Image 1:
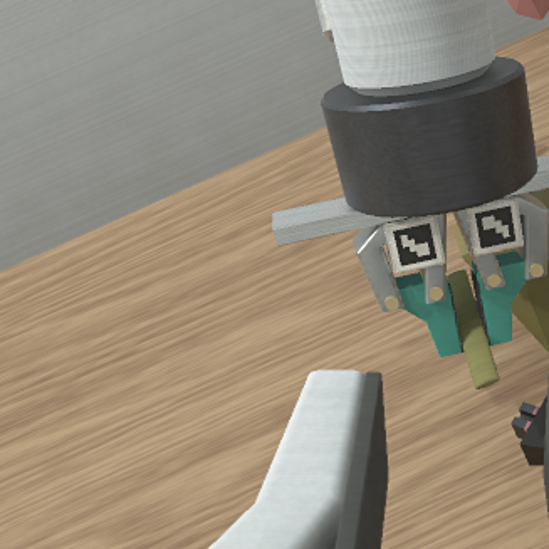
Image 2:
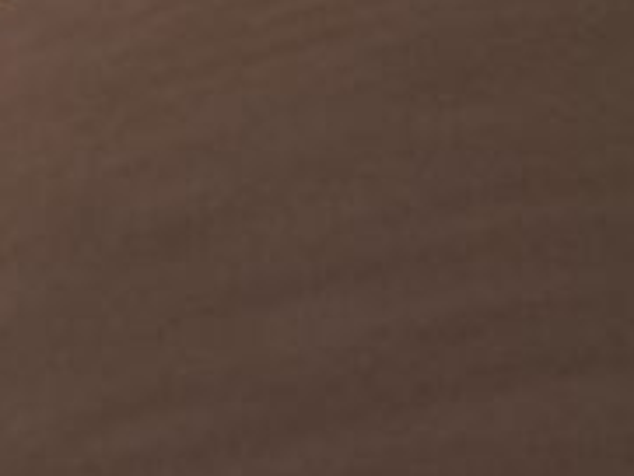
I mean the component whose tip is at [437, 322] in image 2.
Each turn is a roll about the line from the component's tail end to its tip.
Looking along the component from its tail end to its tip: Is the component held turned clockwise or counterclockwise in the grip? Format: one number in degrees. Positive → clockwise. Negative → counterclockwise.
17

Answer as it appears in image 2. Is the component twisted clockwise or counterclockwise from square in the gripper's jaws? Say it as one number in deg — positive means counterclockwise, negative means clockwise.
-17

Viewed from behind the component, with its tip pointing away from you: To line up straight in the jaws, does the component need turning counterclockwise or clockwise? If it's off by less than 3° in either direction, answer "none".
counterclockwise

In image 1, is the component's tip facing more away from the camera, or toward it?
toward

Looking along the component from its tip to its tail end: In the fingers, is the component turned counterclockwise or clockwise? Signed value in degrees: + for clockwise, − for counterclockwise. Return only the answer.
-17
